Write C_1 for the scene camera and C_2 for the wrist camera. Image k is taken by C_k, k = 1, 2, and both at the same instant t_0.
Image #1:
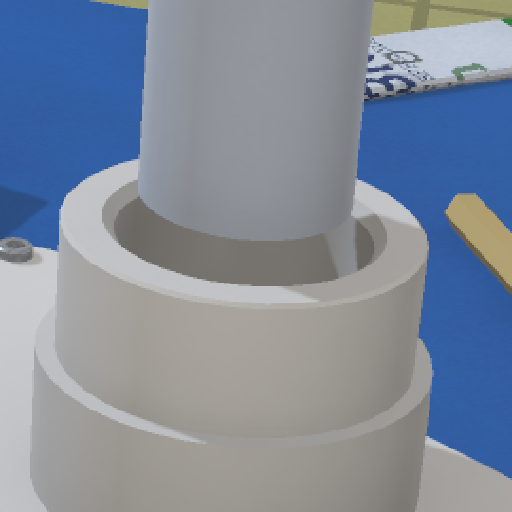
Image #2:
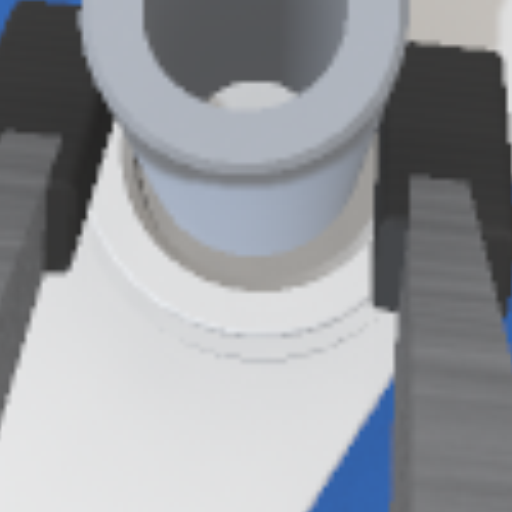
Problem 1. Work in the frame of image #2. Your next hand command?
It's lined up and straight, so guide it straight in.
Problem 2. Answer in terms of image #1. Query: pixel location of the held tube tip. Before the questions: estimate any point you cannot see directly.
x=245, y=195
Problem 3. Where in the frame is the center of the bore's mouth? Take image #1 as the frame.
x=245, y=224
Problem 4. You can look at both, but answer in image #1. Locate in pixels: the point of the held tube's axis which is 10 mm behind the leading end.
x=253, y=100
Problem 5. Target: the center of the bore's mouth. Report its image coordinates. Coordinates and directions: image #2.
x=262, y=147
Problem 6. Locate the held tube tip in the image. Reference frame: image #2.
x=255, y=147
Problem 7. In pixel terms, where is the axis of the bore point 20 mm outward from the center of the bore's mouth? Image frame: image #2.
x=260, y=121
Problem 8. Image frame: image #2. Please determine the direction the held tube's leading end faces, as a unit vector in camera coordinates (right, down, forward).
[-0.02, 0.26, 0.97]
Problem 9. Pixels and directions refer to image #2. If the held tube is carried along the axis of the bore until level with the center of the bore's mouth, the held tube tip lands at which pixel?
x=255, y=150
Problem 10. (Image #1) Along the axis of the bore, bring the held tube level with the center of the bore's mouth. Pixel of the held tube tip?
x=243, y=221
